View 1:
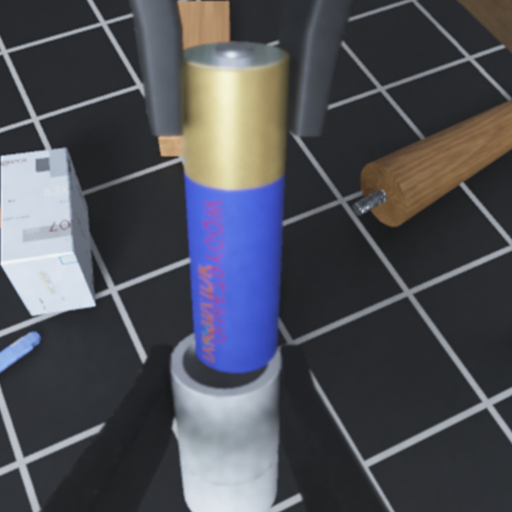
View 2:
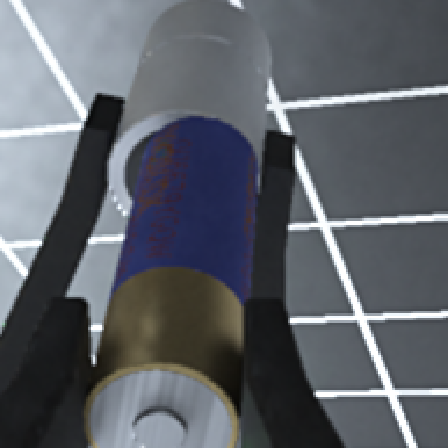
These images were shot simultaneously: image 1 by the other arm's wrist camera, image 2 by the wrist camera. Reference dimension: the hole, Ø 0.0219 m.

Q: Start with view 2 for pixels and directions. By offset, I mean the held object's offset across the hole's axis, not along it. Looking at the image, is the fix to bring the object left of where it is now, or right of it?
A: The fix is to bring it left.

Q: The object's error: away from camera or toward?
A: Toward the camera.
